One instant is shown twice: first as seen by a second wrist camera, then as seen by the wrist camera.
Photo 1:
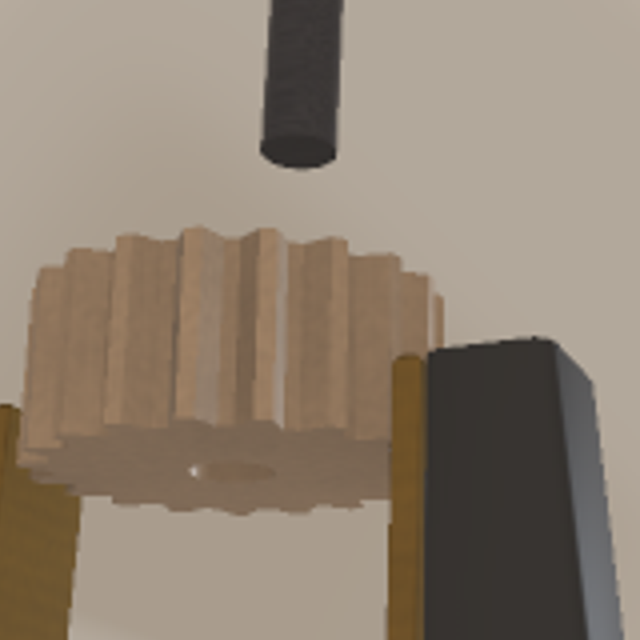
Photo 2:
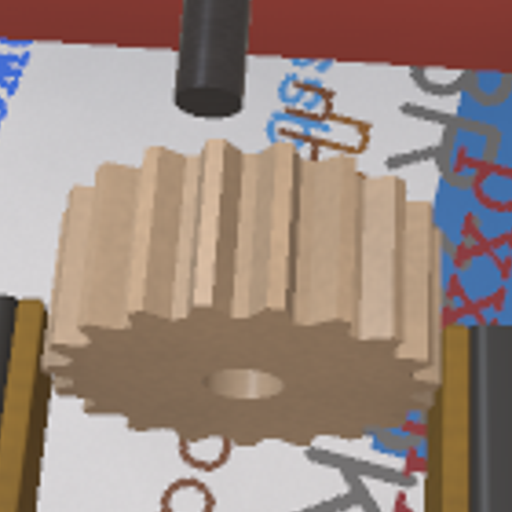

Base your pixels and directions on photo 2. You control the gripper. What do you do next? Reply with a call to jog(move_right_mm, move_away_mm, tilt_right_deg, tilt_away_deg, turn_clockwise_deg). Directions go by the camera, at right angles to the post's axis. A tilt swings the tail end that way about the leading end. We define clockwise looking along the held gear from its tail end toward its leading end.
jog(-4.1, 0.3, 0, 4, 0)
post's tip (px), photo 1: (298, 152)
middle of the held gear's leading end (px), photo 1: (239, 300)
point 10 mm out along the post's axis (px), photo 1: (291, 283)
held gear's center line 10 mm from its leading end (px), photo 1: (233, 443)
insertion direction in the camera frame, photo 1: [0.03, -0.90, 0.44]
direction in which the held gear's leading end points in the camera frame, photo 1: [0.01, -0.92, 0.38]
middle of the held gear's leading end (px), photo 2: (253, 231)
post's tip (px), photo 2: (208, 102)
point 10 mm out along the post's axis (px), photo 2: (198, 222)
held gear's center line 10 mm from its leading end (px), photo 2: (244, 358)
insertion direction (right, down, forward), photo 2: [0.03, -0.90, 0.44]
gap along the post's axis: 10.5 mm
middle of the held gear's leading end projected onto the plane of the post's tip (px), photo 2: (261, 105)
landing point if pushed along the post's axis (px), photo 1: (248, 163)
